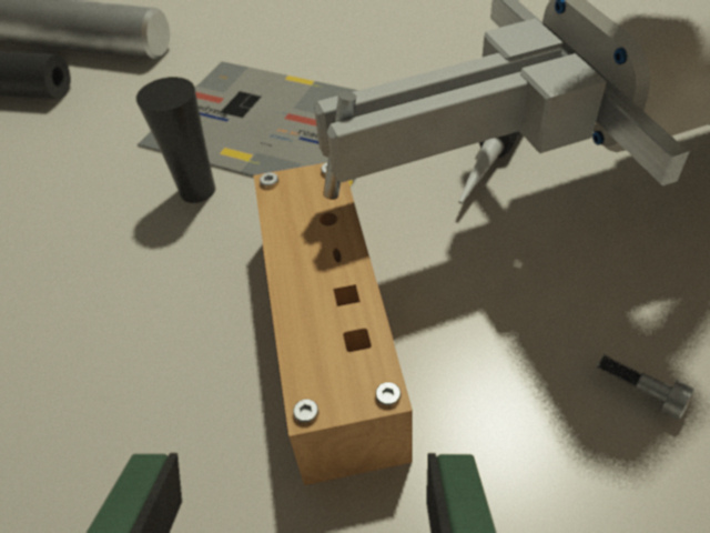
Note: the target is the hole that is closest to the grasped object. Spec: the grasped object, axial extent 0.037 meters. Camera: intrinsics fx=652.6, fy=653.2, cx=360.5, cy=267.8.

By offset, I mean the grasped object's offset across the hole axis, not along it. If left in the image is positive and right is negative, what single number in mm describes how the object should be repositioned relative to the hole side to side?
+1.8 mm
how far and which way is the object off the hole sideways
1.8 mm right
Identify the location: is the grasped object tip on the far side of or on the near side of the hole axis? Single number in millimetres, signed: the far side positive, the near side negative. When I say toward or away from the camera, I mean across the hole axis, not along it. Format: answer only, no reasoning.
+2.9
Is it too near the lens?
No
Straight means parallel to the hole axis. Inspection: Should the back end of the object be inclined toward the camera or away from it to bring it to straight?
The back end should be inclined 4° toward the camera.
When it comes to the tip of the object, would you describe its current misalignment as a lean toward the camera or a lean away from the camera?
Toward
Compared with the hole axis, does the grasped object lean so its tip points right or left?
Left
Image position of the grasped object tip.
[330, 194]
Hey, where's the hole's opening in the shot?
[328, 219]
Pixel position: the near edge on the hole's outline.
[329, 225]
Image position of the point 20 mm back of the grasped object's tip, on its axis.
[339, 144]
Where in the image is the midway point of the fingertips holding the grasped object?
[324, 143]
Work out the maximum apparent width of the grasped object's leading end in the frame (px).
16 px
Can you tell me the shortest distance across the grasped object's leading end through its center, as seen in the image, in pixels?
10 px
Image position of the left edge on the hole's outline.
[319, 220]
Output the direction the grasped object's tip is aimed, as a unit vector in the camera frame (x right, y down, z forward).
[-0.17, 0.71, 0.68]
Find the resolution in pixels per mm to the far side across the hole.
2.1
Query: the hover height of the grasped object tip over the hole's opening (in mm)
8.5 mm
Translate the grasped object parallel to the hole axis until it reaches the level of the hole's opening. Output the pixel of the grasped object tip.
[333, 212]
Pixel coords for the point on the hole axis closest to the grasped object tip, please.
[326, 201]
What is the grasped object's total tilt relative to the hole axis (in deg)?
14°
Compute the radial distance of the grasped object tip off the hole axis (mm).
3.4 mm
